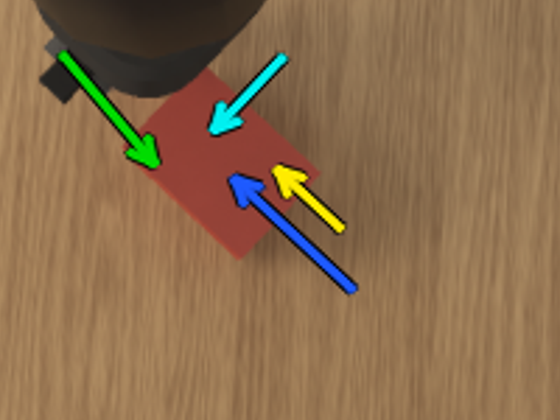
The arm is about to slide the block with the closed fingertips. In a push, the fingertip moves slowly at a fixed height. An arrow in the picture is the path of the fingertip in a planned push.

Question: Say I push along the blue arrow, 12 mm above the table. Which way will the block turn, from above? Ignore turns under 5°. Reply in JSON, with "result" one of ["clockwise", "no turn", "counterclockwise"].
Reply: {"result": "no turn"}
